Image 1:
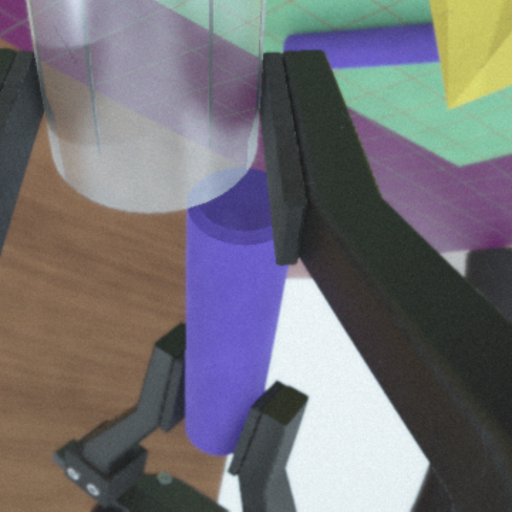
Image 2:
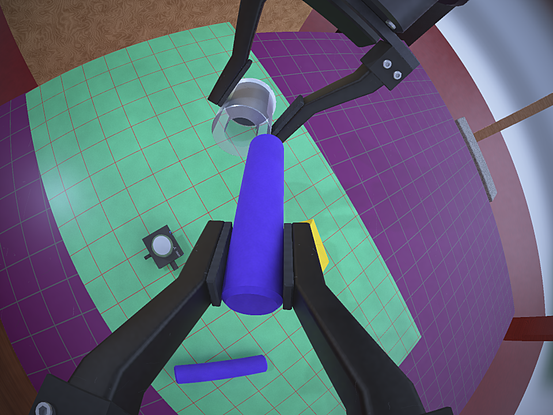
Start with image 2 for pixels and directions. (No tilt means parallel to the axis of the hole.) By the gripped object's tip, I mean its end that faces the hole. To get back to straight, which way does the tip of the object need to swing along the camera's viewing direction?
Toward the camera
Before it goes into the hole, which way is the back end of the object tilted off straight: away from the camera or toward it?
The back end is tilted 2° toward the camera.
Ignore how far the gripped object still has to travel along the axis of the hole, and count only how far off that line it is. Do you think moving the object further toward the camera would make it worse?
No
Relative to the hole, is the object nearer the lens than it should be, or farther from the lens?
Farther
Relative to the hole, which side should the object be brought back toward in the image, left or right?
Left
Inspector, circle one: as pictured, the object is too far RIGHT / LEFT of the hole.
Right
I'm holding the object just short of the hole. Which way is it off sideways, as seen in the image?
Right.
